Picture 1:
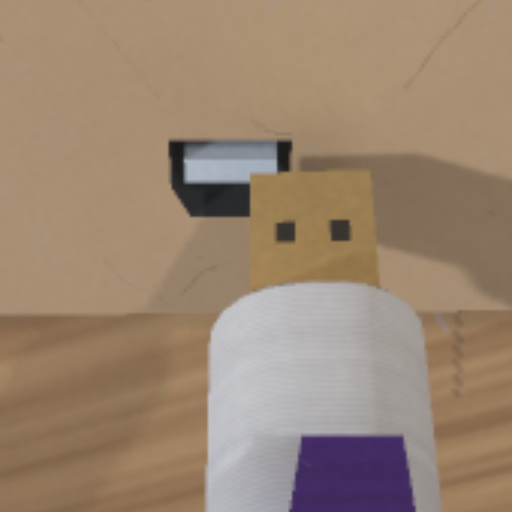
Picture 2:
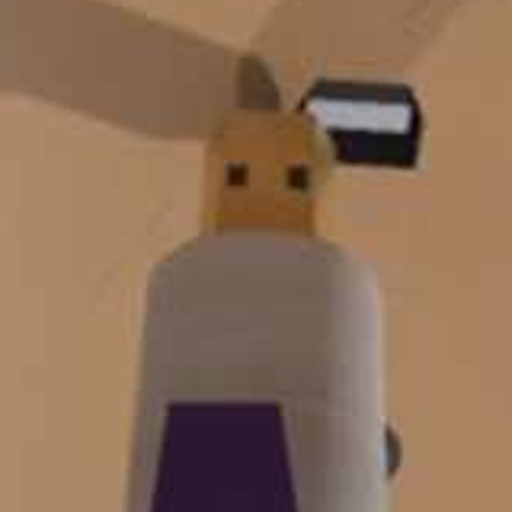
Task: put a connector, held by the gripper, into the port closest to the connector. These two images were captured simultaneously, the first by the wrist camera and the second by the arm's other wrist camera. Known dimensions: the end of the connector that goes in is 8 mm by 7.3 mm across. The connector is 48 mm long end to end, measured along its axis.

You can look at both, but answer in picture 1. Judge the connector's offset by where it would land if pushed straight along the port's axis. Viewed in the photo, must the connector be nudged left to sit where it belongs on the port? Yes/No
Yes
